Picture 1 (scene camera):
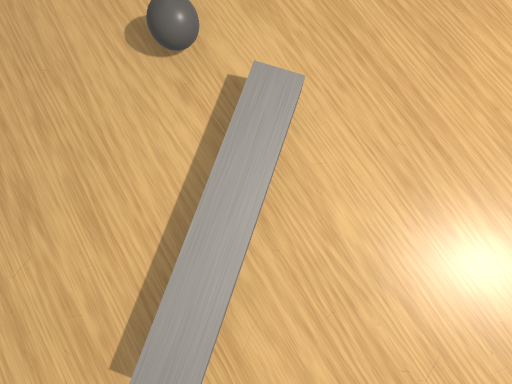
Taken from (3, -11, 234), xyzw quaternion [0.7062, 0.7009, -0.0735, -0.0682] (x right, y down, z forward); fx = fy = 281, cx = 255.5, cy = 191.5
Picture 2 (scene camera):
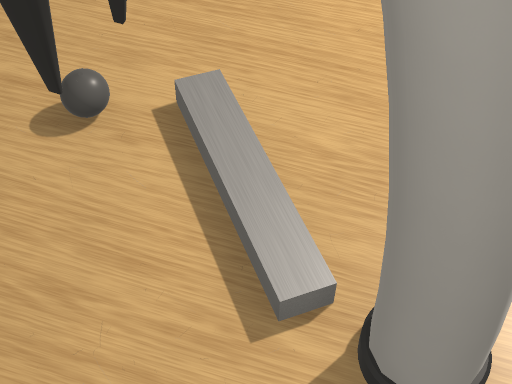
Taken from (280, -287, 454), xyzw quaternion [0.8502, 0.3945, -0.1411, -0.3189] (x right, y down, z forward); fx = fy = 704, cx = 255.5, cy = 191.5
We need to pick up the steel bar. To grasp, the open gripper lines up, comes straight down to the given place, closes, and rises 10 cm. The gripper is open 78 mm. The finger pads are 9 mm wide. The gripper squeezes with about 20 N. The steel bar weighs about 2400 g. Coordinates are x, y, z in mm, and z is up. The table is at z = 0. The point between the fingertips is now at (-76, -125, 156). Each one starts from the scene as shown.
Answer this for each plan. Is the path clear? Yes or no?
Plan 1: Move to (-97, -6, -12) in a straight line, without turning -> No
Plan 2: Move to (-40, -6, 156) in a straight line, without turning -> Yes
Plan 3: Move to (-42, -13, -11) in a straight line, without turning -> No
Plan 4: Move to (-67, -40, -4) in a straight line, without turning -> No
